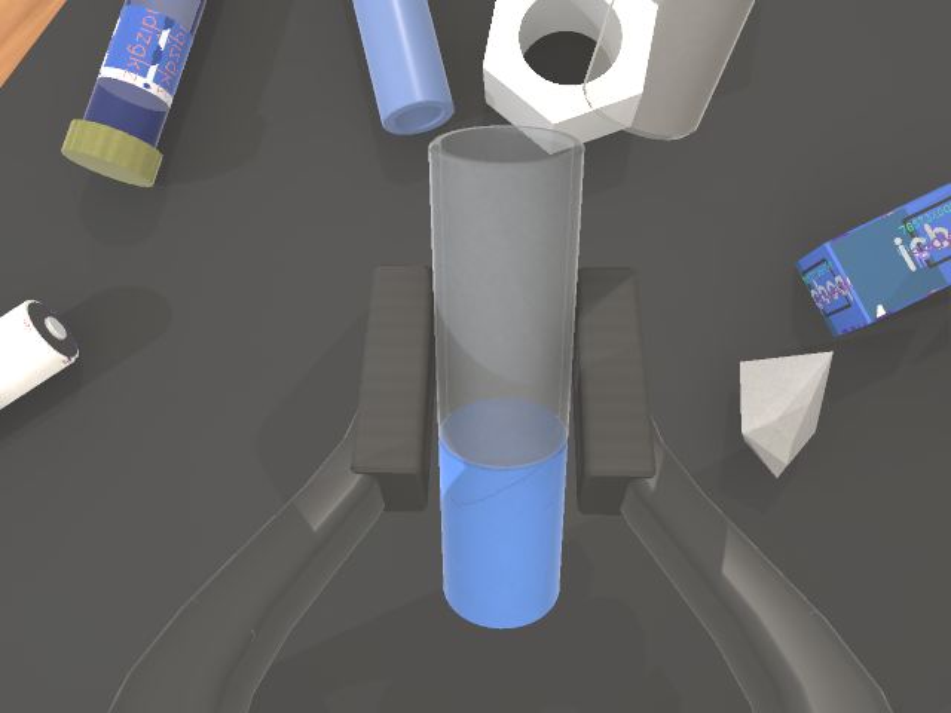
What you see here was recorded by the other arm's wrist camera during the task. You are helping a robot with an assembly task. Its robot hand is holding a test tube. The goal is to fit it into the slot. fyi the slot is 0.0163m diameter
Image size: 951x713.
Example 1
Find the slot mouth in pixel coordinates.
(506, 143)
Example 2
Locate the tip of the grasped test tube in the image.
(637, 111)
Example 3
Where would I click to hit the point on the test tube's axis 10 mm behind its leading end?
(669, 32)
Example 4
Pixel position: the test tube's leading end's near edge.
(637, 135)
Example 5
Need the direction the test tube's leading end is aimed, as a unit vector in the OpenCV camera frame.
[-0.24, 0.72, 0.65]
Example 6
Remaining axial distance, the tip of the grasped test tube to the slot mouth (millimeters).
3 mm
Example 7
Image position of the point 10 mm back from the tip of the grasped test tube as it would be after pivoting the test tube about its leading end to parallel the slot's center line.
(645, 24)
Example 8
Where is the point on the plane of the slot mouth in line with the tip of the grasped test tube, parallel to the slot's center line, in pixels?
(635, 135)
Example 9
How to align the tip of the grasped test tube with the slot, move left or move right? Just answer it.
Left
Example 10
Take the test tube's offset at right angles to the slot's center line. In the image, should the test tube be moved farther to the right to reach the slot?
No
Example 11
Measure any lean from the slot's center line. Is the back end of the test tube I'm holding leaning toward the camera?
Yes.
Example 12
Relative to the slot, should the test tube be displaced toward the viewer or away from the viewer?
Toward the viewer
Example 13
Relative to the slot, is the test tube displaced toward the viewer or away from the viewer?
Away from the viewer
